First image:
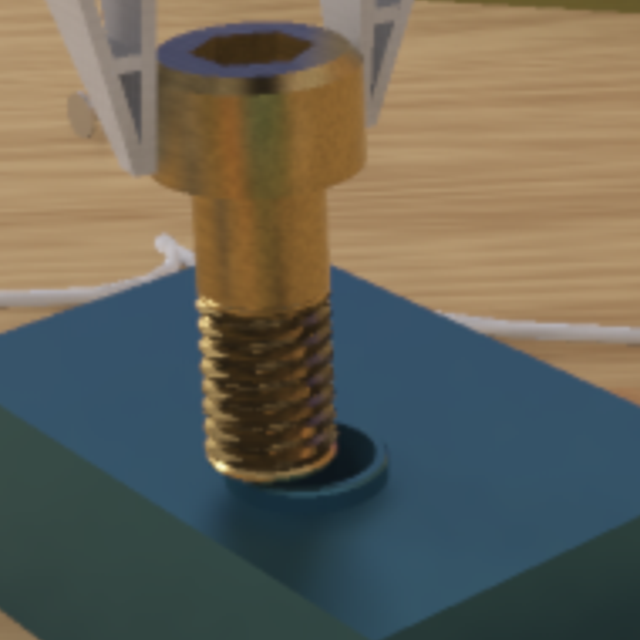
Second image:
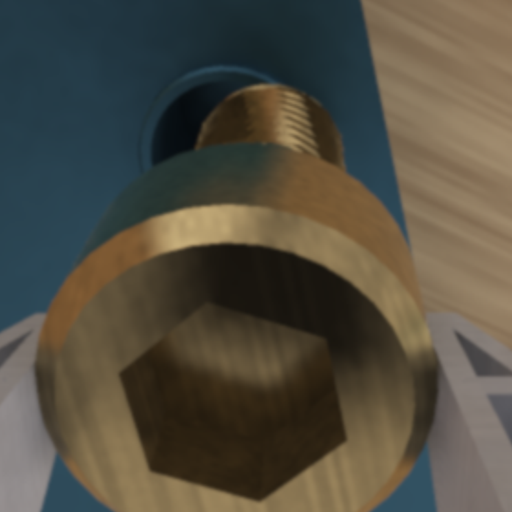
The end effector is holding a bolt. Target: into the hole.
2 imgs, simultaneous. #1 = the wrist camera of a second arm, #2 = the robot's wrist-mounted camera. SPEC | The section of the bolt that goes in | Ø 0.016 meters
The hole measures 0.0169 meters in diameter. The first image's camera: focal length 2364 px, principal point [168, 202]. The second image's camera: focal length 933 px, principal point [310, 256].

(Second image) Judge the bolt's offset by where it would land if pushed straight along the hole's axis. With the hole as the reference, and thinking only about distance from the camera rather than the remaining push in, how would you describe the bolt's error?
Closer to the camera than the target
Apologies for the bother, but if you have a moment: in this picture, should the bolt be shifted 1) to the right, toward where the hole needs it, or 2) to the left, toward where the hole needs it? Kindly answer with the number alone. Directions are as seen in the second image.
2
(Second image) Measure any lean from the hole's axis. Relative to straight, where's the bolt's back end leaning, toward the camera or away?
It's leaning away from the camera.
